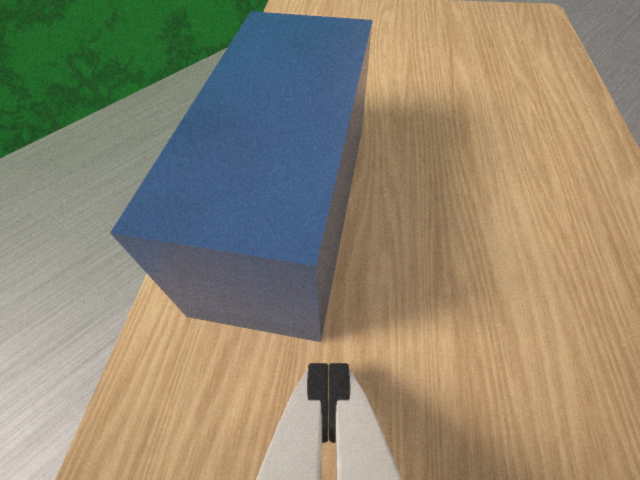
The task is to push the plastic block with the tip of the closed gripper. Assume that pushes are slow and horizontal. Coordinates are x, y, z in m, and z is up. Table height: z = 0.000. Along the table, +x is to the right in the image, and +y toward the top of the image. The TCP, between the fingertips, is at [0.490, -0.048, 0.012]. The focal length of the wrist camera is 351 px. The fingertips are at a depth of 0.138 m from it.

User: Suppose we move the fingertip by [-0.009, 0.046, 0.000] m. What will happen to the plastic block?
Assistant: It slides along with almost no turn.

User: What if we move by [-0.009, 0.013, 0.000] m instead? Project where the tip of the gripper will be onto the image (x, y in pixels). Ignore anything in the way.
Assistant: [307, 338]
